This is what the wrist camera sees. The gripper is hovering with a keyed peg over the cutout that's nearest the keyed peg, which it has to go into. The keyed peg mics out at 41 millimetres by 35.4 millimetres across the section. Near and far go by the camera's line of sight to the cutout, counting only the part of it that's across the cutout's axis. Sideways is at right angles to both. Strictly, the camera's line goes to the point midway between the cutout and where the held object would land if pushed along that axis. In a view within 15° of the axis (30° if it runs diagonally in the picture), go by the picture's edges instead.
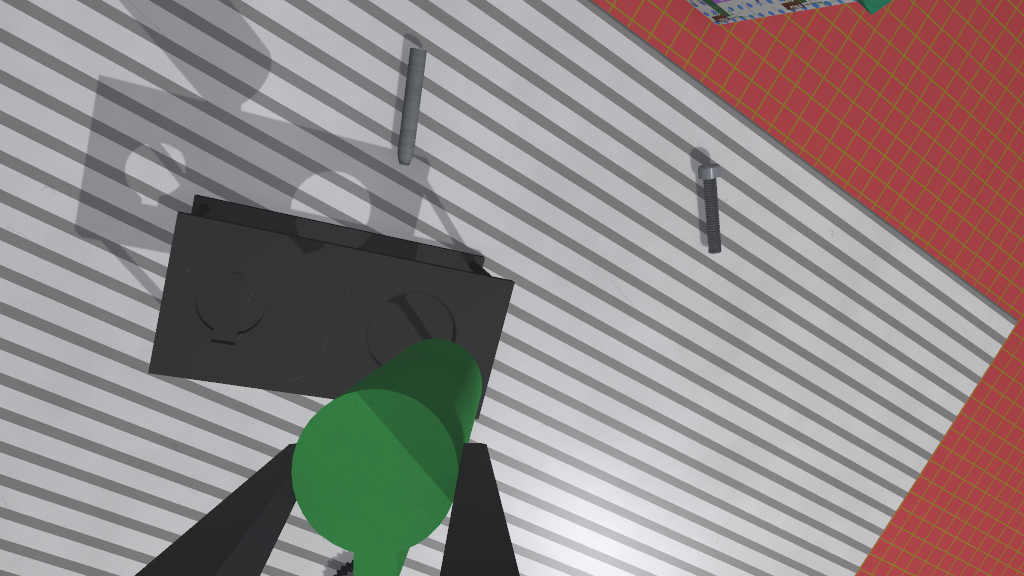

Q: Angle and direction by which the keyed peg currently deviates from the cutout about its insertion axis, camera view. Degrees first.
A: 13° counterclockwise
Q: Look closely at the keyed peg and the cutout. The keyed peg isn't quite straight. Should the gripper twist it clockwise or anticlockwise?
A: clockwise
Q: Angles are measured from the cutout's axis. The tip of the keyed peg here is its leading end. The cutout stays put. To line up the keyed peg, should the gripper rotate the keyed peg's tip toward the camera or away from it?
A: Rotate the tip 19° toward the camera.
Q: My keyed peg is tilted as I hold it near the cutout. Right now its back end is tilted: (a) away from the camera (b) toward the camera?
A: b
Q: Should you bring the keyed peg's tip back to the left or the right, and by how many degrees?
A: The left, 9°
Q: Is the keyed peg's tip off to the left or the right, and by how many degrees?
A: The right, 9°
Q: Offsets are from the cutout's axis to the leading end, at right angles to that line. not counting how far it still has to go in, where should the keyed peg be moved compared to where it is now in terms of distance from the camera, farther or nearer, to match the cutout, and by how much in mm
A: farther, 1.5 mm
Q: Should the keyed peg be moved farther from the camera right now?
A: Yes
